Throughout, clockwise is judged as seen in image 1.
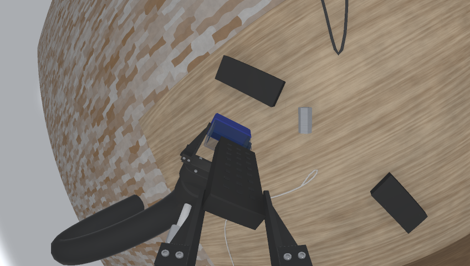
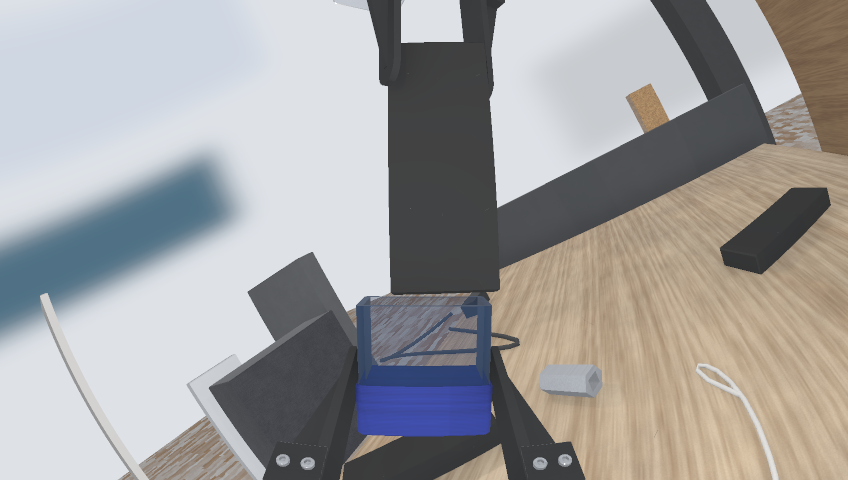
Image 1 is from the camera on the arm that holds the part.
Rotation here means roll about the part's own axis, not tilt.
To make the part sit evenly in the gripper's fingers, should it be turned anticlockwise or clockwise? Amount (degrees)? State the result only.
27° anticlockwise
